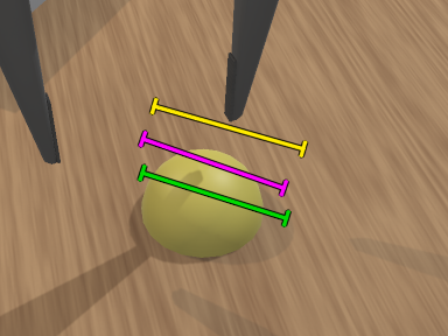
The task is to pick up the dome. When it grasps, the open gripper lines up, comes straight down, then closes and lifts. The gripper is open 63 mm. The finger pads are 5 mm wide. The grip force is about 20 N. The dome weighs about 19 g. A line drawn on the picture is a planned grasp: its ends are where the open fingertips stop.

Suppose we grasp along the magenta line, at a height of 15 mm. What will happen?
It slips out of the fingers as they lift.
